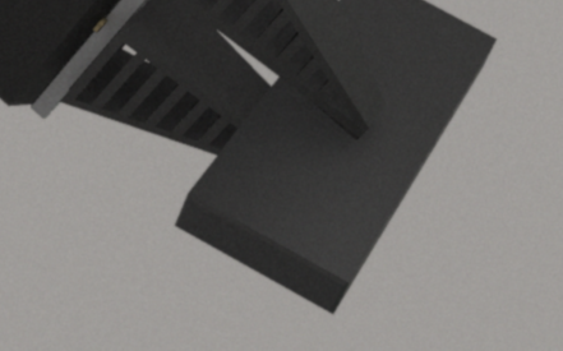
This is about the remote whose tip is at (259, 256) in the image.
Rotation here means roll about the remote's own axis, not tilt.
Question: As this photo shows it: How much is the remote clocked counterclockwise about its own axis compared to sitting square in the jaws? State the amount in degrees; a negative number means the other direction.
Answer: 16
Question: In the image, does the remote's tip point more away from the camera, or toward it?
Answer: Toward
